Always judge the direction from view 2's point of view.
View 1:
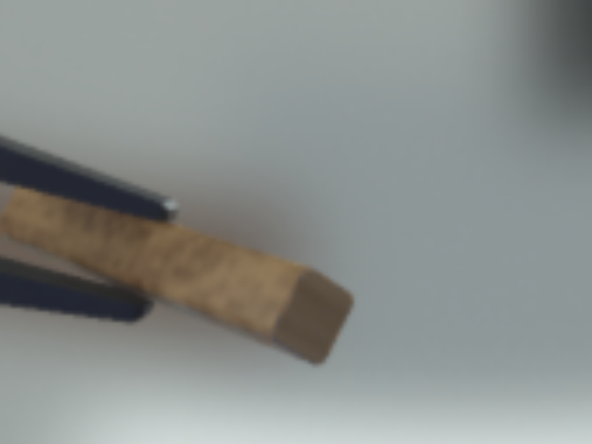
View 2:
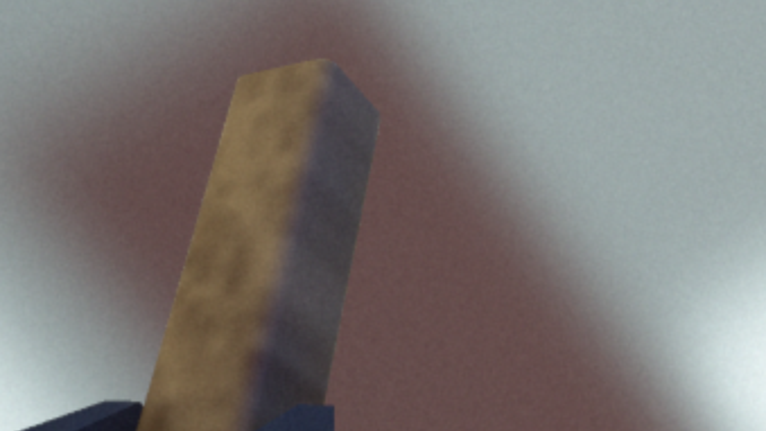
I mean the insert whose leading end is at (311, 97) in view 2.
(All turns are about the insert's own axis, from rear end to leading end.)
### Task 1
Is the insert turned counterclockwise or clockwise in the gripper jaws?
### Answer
Counterclockwise
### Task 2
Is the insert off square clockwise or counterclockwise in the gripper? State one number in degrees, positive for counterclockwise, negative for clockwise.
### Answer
18
